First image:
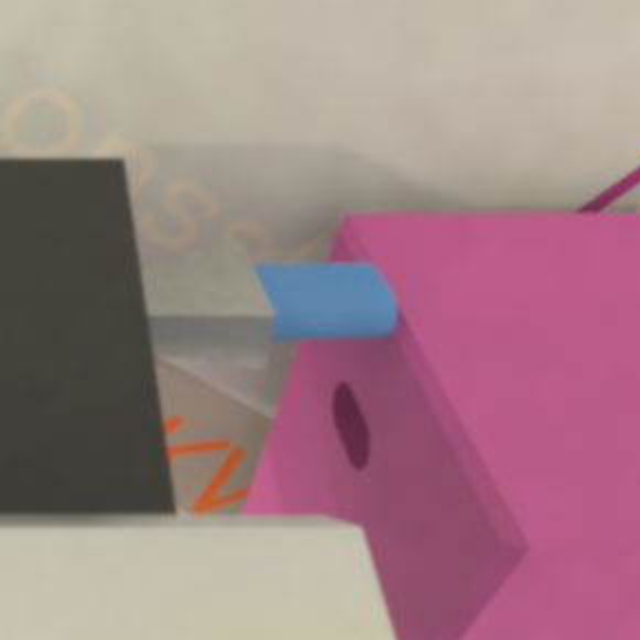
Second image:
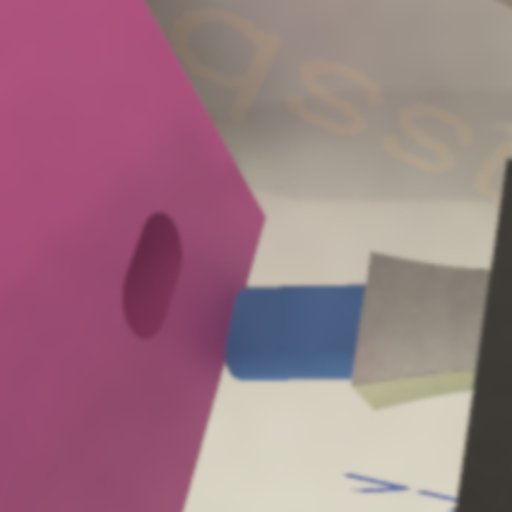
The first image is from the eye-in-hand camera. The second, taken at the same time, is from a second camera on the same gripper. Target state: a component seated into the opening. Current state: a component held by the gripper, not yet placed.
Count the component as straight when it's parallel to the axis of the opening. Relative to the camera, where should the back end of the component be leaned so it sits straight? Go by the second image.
Away from the camera

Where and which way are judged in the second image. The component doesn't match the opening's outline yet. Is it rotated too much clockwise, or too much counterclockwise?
It's rotated too much counterclockwise.

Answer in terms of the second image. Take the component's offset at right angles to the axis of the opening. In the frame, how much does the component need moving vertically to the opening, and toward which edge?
4 mm, toward the top edge

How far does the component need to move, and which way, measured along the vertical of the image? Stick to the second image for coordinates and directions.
4 mm toward the top

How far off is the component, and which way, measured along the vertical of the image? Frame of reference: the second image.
4 mm toward the bottom

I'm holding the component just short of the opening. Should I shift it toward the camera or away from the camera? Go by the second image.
I should shift it toward the camera.

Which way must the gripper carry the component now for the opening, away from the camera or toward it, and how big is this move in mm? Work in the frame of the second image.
Toward the camera, 13 mm.
